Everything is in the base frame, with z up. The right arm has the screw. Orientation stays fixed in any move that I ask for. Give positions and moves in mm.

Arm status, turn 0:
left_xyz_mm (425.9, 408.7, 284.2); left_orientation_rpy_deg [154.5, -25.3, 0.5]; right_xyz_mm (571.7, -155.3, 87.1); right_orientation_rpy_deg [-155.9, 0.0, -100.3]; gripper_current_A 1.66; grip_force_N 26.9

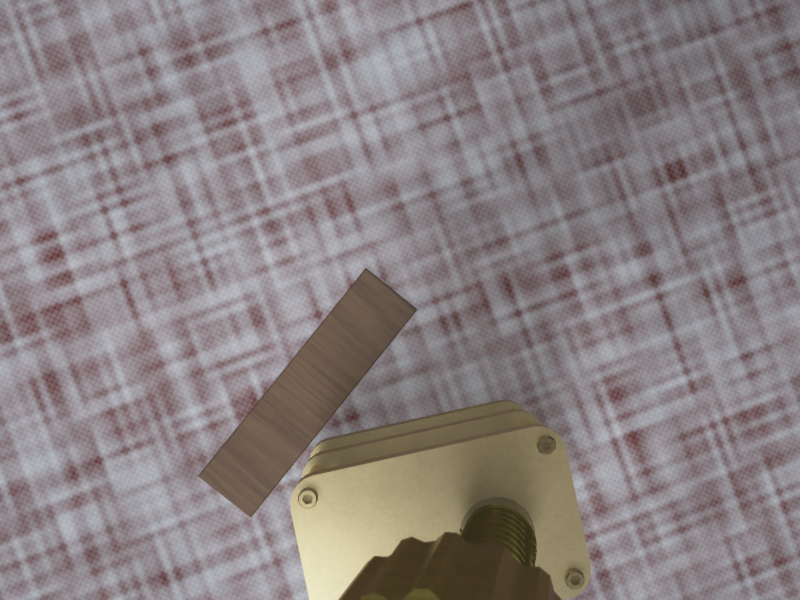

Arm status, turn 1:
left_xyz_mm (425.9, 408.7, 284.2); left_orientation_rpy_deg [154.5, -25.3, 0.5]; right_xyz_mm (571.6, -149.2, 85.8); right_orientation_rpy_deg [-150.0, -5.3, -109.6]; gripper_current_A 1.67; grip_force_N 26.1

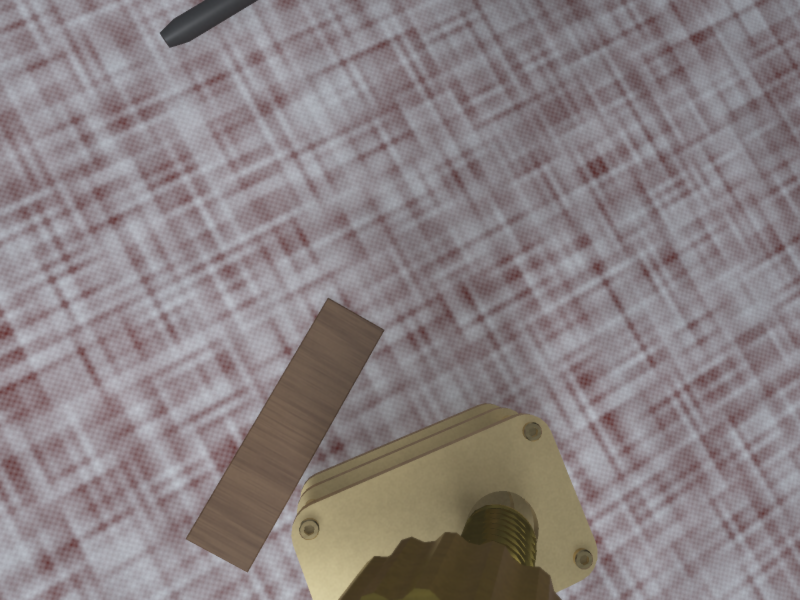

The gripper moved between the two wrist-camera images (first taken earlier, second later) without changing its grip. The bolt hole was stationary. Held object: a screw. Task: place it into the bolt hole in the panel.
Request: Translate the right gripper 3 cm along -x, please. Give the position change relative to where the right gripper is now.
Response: (-30.0, 0.0, 0.0)
